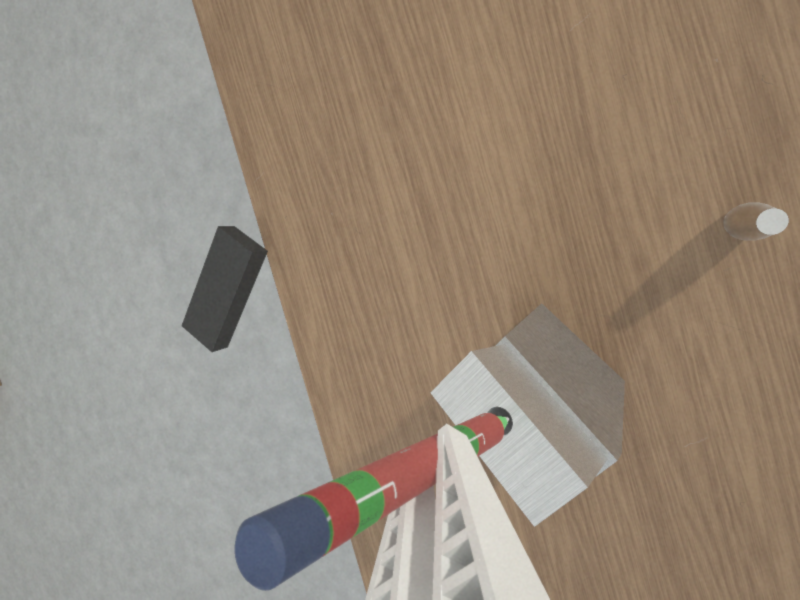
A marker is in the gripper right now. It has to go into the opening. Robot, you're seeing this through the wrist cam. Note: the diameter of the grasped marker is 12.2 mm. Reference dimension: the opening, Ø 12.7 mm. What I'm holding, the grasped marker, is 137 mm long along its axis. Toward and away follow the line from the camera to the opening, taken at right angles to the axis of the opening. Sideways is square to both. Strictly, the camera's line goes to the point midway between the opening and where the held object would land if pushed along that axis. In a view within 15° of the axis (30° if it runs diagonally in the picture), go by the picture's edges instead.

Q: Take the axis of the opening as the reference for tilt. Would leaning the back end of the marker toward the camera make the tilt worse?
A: Yes
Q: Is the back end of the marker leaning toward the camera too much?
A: Yes
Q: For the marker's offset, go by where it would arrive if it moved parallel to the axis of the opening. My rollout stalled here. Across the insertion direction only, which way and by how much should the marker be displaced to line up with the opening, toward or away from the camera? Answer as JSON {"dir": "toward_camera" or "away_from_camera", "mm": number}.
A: {"dir": "away_from_camera", "mm": 7}
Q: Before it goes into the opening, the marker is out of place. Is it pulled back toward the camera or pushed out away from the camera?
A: Pulled back
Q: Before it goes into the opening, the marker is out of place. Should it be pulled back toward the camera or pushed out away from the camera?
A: Pushed out
